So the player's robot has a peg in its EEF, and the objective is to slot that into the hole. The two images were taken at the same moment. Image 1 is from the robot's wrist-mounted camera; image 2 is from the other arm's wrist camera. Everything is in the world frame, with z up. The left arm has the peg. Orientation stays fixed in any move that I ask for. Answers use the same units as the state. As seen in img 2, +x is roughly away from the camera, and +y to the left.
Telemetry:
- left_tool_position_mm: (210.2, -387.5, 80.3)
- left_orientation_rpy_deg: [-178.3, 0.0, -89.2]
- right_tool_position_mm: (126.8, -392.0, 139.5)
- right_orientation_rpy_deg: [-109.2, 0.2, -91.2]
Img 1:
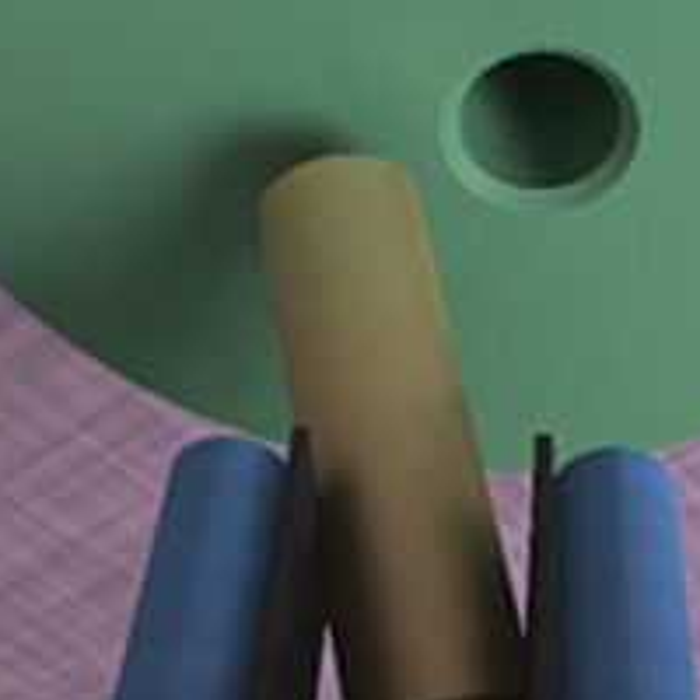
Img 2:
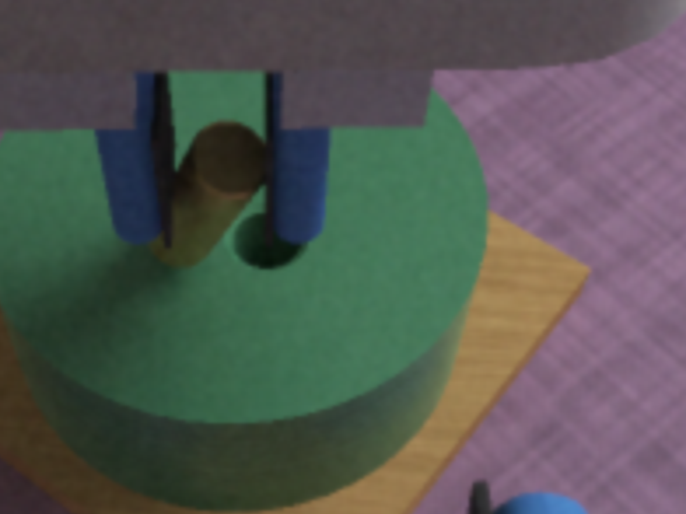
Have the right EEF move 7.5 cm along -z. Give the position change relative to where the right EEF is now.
(0.0, 0.0, -75.0)
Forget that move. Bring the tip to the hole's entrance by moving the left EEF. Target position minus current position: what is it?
(3.5, -15.9, -4.8)
